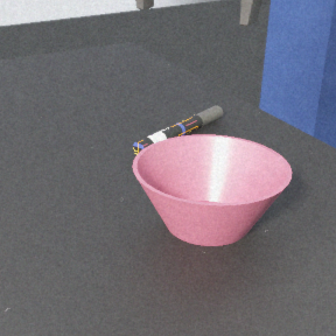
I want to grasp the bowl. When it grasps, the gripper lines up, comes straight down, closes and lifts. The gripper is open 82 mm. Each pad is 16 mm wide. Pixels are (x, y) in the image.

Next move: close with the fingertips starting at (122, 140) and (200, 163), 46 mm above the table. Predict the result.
It swings in the fingers, since they grip too far from its center of mass.
